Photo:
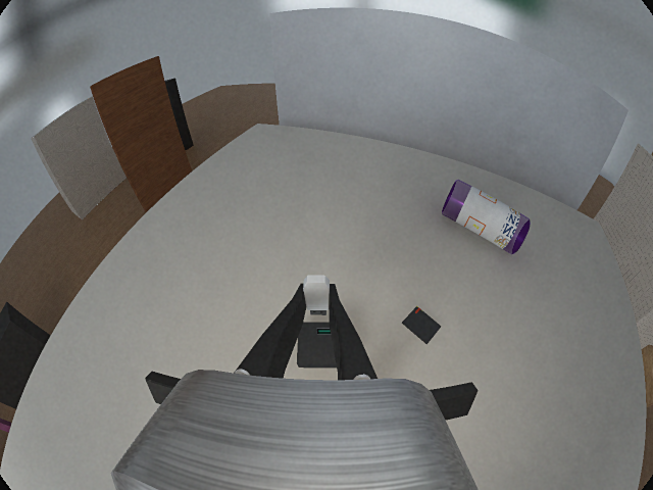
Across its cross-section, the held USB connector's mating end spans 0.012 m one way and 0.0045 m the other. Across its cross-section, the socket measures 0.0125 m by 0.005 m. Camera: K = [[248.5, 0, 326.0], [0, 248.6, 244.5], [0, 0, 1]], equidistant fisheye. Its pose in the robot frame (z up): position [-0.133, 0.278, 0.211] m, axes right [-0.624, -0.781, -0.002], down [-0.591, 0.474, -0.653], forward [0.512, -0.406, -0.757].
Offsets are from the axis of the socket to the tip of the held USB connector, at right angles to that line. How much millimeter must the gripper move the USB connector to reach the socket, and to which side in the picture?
4.1 mm to the right

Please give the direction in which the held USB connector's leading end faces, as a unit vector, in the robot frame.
[0.00, 0.00, -1.00]

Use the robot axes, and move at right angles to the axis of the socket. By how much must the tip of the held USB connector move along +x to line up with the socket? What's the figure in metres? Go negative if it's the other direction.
-0.0084

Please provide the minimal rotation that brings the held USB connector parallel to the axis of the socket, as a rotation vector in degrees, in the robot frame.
[0, 0, 0]

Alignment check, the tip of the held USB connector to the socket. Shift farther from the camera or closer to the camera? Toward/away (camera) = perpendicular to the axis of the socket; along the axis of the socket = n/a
closer

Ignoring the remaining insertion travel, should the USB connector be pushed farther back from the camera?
No.
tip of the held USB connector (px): (318, 312)
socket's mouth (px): (324, 331)
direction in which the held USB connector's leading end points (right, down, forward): [0.00, 0.65, 0.76]
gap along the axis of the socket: 0.0220 m
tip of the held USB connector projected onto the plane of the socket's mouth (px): (319, 323)
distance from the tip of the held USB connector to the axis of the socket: 0.0084 m
